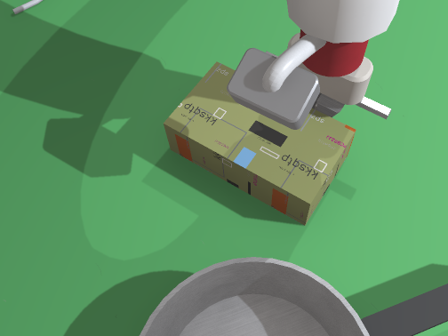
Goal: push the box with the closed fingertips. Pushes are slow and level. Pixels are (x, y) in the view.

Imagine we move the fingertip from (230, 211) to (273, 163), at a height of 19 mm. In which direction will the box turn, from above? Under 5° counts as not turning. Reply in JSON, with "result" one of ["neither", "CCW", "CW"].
{"result": "CCW"}
